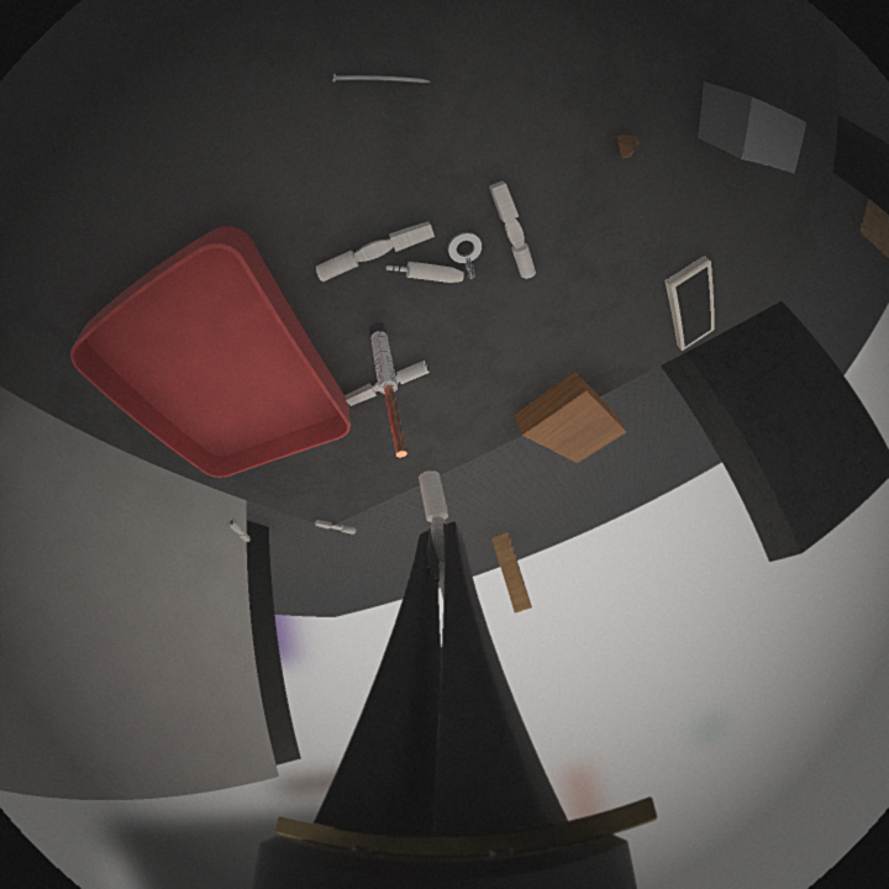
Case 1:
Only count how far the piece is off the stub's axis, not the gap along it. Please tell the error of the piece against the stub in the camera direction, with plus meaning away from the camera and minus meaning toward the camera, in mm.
+3.2 mm
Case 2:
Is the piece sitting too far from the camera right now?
Yes
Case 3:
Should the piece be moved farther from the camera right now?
No
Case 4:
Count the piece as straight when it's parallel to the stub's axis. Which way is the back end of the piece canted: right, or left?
It's canted left.
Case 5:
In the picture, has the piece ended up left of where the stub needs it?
No
